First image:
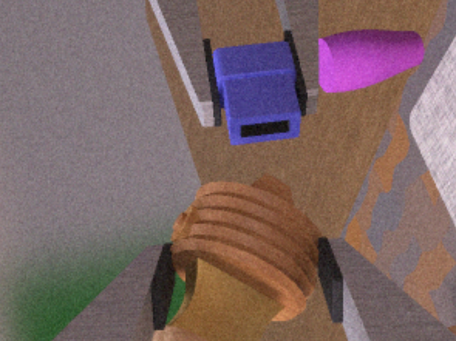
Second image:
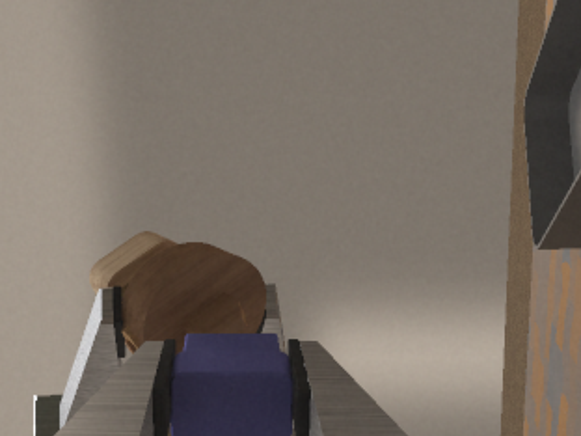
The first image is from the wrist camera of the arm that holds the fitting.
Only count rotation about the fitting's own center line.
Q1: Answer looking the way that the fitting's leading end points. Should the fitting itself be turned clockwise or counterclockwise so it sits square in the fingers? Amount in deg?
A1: Counterclockwise, 29°
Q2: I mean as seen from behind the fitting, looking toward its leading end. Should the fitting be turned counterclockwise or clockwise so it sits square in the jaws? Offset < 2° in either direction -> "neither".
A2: Counterclockwise
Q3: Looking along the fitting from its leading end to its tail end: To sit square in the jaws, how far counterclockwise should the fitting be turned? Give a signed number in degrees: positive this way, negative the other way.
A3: -29
